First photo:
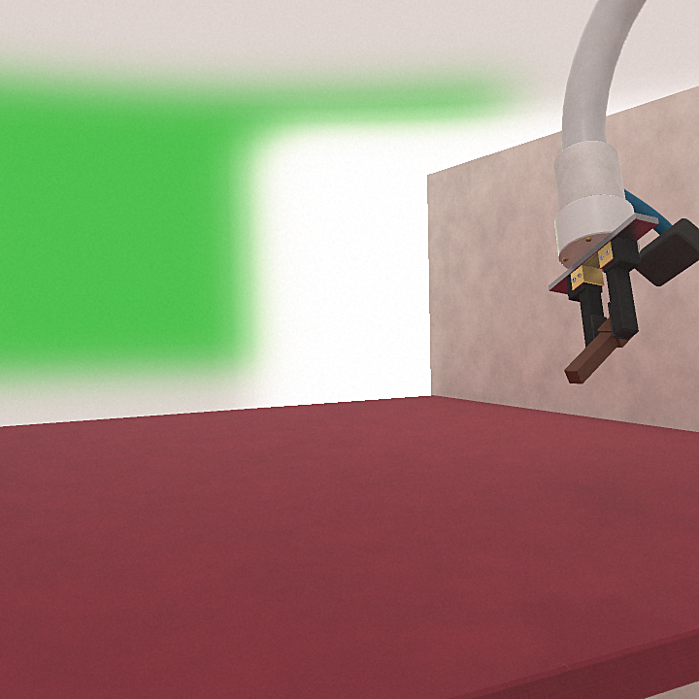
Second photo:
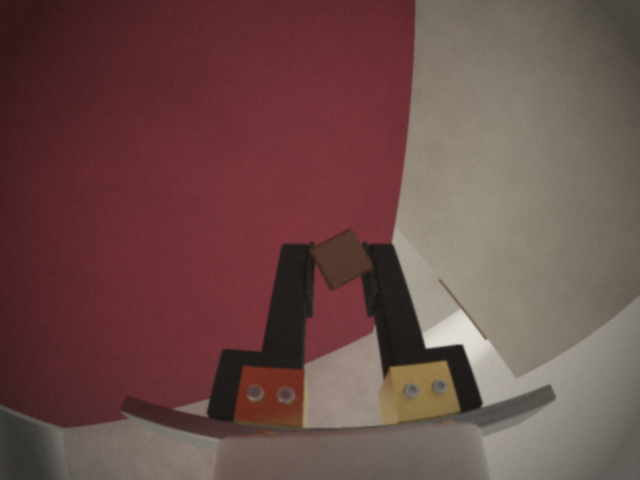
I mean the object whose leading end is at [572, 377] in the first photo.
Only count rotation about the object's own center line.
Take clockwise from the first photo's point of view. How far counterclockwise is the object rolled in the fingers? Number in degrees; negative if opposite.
-28

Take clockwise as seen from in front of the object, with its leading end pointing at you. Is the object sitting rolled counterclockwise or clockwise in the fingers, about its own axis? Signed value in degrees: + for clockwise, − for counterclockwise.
28

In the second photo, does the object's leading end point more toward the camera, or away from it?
away

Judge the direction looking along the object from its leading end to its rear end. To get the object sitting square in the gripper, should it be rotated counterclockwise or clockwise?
counterclockwise

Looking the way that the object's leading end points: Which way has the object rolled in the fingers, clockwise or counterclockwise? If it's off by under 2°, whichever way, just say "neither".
counterclockwise
